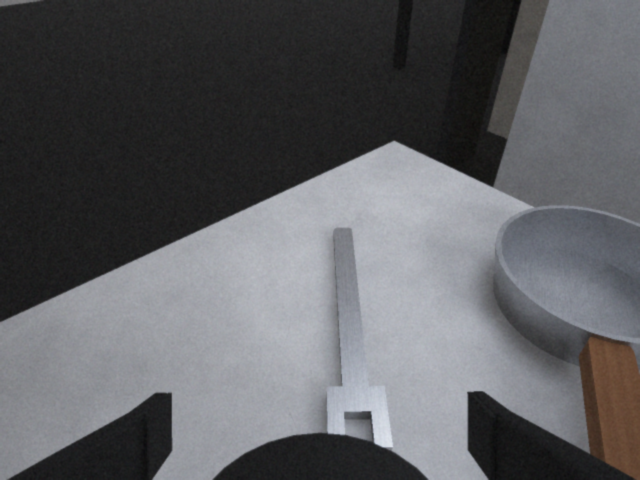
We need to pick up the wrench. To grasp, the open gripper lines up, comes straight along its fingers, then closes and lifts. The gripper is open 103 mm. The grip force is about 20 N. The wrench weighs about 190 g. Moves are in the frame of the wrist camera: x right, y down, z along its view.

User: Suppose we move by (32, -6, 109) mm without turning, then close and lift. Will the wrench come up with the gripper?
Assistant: Yes
